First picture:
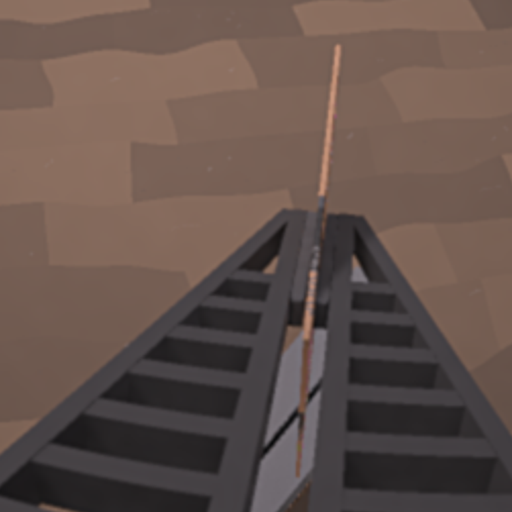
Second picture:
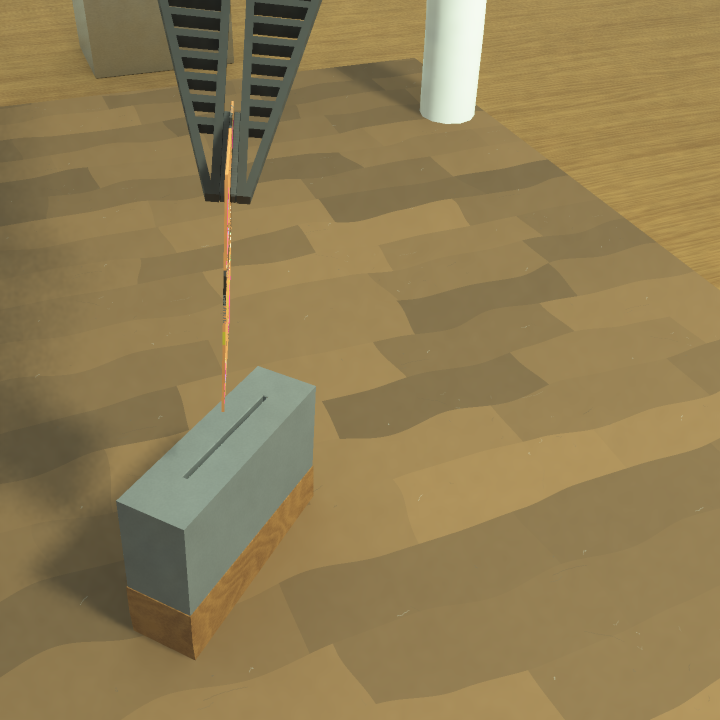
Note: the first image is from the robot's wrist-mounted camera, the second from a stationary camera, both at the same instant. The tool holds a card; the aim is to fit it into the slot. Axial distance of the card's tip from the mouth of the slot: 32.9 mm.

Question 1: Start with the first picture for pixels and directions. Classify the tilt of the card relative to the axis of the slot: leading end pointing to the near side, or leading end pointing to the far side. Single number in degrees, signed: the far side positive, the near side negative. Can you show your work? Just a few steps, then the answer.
Leading end at (308, 374)
50 mm back along its center line: (316, 284)
If it were straight, that would be at (325, 294)
The difference has a component of 8.9 px to the far side
At about 4.79 px/mm, that's 8.9 / 4.79 = 1.9 mm
Its rear end leans asin(1.9 / 50) = 2° that way, so its leading end points to the near side
Final answer: -2
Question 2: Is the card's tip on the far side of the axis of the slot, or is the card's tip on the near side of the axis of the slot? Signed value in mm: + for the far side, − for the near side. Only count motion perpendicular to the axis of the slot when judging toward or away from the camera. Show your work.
The first picture: leading end at (308, 374), slot at (302, 406)
The second picture: leading end at (225, 362), slot at (227, 434)
Let g be the gap along the axis, d the offset away from the first picture's camera, and s the offset to the right in the first picture
s ≈ -0.1 mm
In the first picture it looks 8.3 mm out along the axis: 0.26 g + 0.96 d = 8.3
In the second picture it looks 25.4 mm out along the axis: 0.77 g - 0.63 d + 0.1 s = 25.4
Solving: g = 32.8 mm, d = -0.2 mm
Final answer: -0.2
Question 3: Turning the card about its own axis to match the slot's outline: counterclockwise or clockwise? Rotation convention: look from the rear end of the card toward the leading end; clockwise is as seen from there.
Clockwise
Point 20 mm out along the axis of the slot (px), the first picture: (306, 387)
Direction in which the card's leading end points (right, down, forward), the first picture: [-0.05, 0.68, 0.73]
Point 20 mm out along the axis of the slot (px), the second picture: (226, 392)
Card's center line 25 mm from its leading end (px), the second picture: (226, 304)
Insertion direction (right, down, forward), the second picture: [-0.06, 0.82, 0.57]
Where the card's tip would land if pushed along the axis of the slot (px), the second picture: (227, 433)
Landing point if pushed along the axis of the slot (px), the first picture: (301, 407)
